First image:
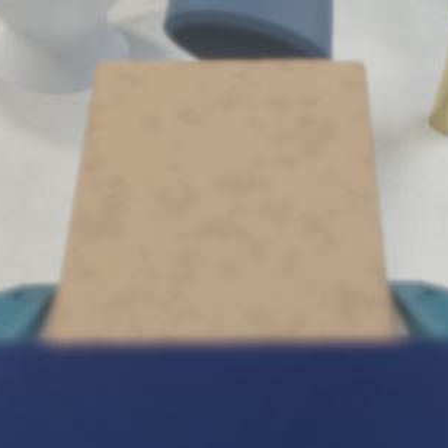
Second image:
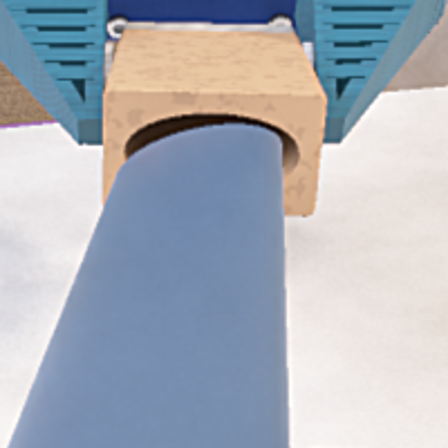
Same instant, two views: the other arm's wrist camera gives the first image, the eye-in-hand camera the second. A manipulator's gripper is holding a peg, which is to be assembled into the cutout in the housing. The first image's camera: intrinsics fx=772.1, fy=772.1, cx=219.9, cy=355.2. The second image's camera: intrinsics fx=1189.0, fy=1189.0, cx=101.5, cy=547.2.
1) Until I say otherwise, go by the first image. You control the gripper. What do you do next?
Swing the peg's tail end 3 degrees to the left, pivoting on its leading end. Roll it 15 degrees clockwise, as seen from its tail end. Shift the peg 2.2 mm to the left and 1.7 mm further from the camera. Then slide it straight in.
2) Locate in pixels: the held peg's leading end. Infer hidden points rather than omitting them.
(248,53)
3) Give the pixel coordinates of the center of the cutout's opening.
(230,118)
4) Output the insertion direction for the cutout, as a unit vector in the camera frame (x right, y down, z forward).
[-0.03, 0.85, -0.52]
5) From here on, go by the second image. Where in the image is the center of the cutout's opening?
(211,154)
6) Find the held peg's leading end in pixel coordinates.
(197,161)
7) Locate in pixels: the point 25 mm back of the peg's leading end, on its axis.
(187,212)
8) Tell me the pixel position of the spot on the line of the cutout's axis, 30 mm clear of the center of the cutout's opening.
(215,209)
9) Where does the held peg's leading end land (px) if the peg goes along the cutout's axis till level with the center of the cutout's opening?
(197,143)
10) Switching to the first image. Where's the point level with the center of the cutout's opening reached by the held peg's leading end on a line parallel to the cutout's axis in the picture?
(247,108)
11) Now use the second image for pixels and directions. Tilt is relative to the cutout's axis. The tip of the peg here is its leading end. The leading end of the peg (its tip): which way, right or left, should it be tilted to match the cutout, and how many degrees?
Left, 3°
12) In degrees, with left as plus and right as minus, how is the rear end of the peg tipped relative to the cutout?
+3°
